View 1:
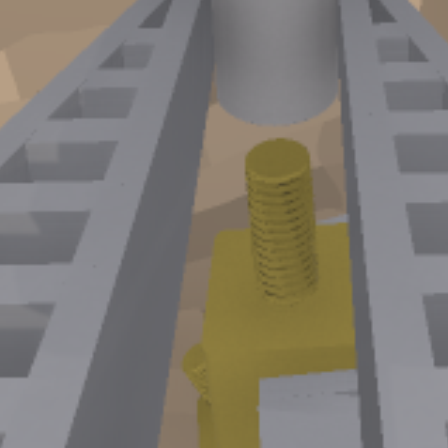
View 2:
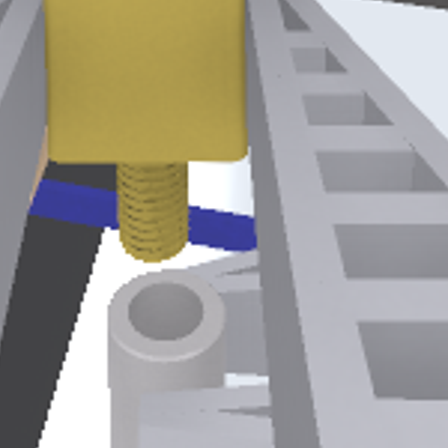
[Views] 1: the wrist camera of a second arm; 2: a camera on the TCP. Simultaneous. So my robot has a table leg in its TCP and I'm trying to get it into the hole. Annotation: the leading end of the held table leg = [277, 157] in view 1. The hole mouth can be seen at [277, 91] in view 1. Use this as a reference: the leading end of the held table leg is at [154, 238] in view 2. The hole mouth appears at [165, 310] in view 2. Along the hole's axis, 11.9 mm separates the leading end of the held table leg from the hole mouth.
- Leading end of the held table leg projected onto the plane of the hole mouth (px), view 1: [274, 85]
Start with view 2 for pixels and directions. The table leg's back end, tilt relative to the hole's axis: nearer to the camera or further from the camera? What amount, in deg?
Nearer, 2 degrees
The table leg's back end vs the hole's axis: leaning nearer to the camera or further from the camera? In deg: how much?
Nearer, 2 degrees
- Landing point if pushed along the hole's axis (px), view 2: [155, 308]
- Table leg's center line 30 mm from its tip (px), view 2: [149, 52]
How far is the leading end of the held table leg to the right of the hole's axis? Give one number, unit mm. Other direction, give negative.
-1.6
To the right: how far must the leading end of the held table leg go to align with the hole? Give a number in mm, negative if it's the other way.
+1.6
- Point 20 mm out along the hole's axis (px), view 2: [164, 191]
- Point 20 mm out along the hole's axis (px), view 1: [281, 211]
